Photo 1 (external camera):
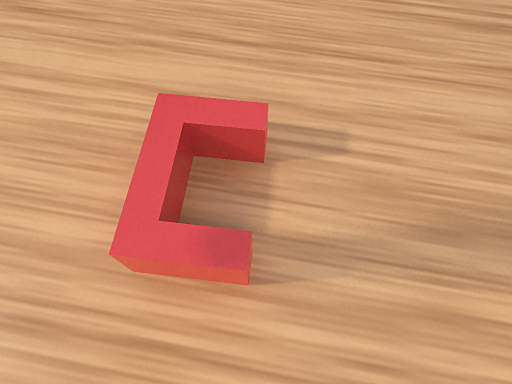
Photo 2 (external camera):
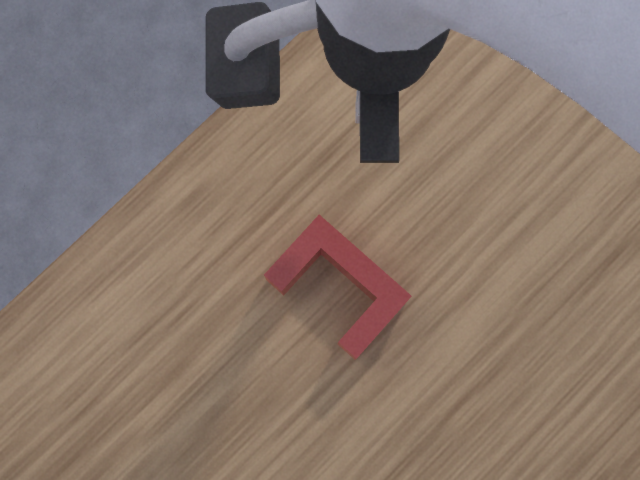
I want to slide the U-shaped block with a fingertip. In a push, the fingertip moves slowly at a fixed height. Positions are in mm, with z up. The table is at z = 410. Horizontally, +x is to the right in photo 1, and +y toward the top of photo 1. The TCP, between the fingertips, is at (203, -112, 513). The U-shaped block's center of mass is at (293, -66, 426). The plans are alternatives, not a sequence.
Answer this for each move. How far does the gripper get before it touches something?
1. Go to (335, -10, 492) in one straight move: All the way
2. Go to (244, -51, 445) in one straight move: All the way
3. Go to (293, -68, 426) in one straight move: About 108 mm
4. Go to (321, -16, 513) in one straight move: All the way
